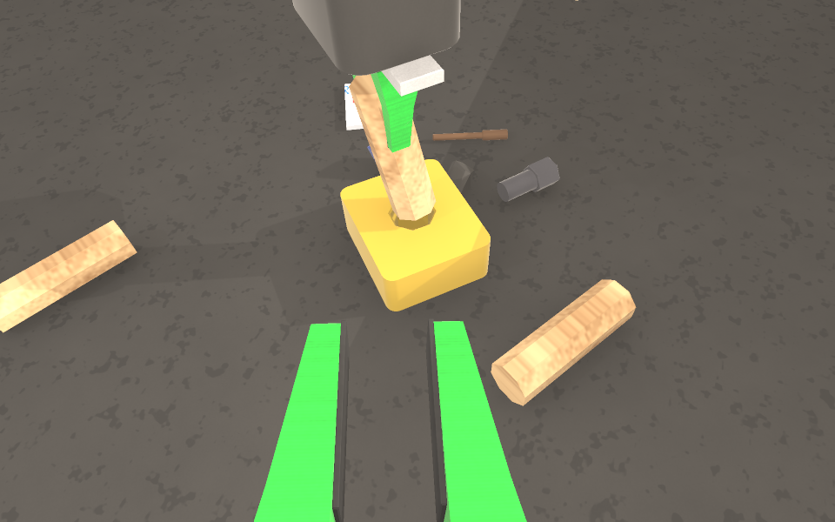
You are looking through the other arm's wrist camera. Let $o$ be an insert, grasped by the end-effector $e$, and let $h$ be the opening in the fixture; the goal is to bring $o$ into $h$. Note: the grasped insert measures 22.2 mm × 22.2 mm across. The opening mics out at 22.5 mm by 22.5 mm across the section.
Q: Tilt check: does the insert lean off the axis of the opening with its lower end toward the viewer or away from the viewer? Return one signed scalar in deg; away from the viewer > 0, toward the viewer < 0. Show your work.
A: If it were straight, the insert would be seen about 43° from end-on
It's seen about 50° from end-on
Its tail end leans 50 - 43 = 7° away from the viewer, so its lower end points toward the viewer
So: -7
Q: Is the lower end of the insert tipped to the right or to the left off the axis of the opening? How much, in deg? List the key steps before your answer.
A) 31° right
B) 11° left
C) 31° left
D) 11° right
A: Lower end at (414, 205)
30 mm back along its center line: (400, 162)
If it were straight, that would be at (411, 165)
The difference has a component of 11.4 px to the left
At about 1.98 px/mm, that's 11.4 / 1.98 = 5.8 mm
Its tail end leans asin(5.8 / 30) = 11° that way, so its lower end points to the right
So: D
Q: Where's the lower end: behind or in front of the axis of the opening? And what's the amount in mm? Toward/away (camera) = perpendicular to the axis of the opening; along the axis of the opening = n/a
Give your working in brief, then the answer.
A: Lower end at (414, 205), opening at (412, 212)
Gap along the axis ≈ 4.3 mm
Pushed straight in, it lands at (414, 211)
Its miss has a component of 0.7 px away from the viewer
Scale that way ≈ 1.36 px/mm
Offset = 0.7 / 1.36 = 0.5 mm
So: behind, 0.5 mm
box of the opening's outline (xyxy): [391, 196, 433, 228]
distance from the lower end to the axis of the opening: 1.5 mm
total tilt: 13°
